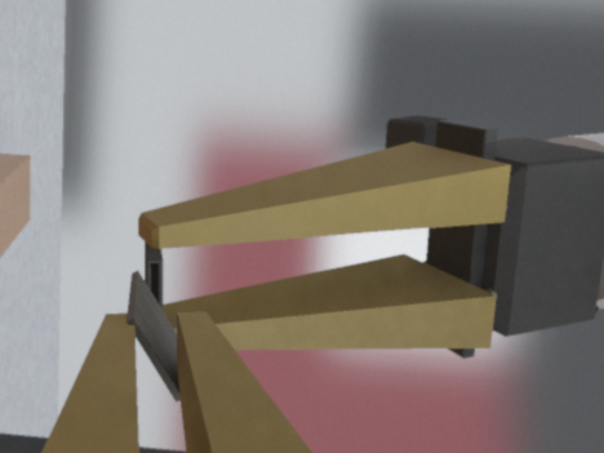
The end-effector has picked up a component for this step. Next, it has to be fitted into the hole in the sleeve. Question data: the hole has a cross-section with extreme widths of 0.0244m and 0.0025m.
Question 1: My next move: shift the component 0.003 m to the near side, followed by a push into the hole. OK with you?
No. That move goes the wrong way. Tilt the component's back end 3 deg right, pivoting on its leading end. Roll it 29 deg clockwise, as seen from its back end. Move the component 0.003 m to the far side. Then slide it straight in.

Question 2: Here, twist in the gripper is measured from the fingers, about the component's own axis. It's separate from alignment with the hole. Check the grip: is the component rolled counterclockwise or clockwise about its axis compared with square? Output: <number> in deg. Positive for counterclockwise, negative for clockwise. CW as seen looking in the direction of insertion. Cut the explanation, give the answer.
29

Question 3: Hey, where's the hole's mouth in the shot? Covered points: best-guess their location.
[155, 301]

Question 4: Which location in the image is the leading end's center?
[156, 306]

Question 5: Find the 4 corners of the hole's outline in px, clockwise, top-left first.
[150, 263], [159, 262], [159, 339], [151, 339]

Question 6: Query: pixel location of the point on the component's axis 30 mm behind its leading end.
[155, 357]

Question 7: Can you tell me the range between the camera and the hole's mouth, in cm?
20.7 cm

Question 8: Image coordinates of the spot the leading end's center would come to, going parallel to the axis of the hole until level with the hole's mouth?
[154, 292]

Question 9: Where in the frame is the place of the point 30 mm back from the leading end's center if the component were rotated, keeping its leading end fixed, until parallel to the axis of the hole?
[161, 357]
